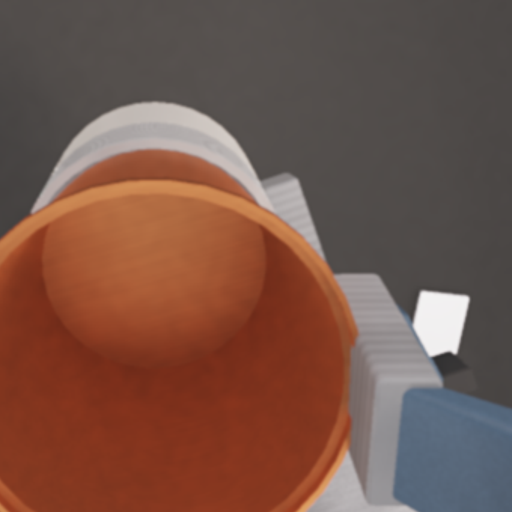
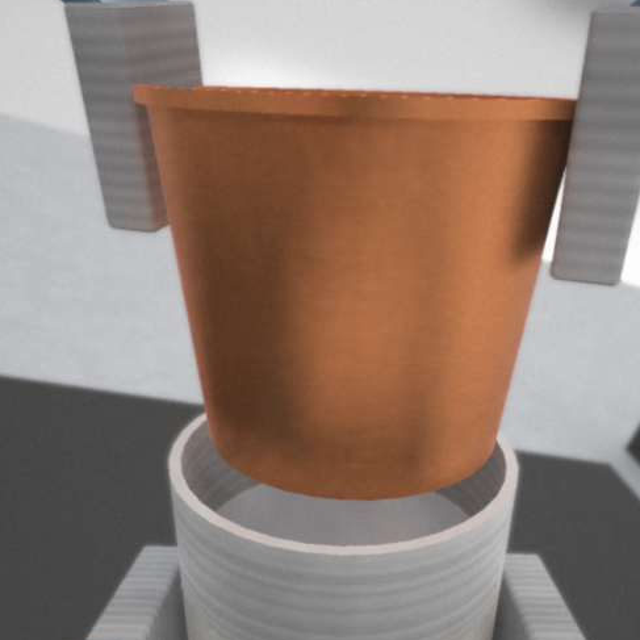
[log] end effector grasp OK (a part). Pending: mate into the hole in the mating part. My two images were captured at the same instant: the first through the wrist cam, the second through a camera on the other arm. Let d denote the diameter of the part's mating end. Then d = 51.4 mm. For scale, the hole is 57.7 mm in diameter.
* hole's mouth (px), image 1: (153, 272)
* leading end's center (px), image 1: (154, 262)
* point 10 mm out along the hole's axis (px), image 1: (153, 289)
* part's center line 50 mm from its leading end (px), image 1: (153, 372)
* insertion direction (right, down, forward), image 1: [-0.01, -0.17, 0.99]
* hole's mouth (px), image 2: (344, 448)
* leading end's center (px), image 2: (353, 422)
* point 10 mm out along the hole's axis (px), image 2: (345, 398)
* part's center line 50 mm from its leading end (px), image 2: (362, 123)
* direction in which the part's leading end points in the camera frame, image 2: [-0.03, 0.89, 0.46]
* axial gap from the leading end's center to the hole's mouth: 3.5 mm
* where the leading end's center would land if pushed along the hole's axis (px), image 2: (352, 439)
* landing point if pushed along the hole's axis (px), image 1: (154, 256)
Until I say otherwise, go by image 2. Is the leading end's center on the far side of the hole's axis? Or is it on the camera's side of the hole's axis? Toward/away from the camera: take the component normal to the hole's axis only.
far side
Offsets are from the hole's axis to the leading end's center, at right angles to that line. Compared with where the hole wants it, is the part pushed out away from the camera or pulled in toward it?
Pushed out
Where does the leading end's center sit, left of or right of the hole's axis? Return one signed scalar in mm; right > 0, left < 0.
+1.4
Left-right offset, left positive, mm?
-1.4 mm
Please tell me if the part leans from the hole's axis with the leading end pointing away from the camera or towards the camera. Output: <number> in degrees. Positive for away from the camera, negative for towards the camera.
0
